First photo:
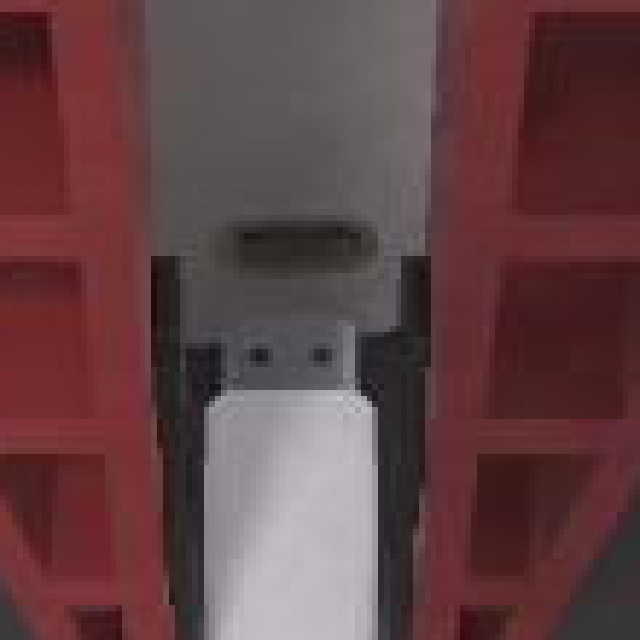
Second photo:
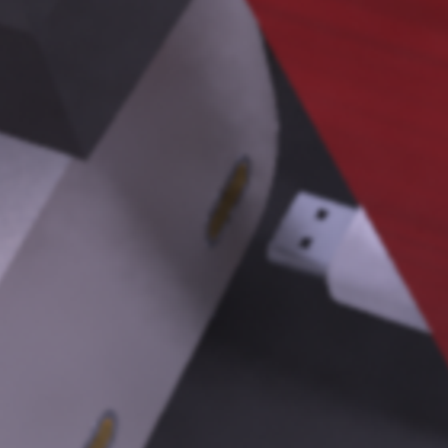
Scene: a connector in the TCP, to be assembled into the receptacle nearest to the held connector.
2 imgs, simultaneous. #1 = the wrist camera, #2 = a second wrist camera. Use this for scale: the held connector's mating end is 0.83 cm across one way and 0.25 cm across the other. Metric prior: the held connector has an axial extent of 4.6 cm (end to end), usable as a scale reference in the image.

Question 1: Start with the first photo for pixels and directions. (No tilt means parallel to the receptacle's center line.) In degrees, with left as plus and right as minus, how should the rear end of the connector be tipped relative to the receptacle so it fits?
-2.4°
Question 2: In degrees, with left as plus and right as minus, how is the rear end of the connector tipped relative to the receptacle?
+2.4°
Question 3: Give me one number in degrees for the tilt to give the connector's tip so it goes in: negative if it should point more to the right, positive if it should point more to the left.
+2.4°
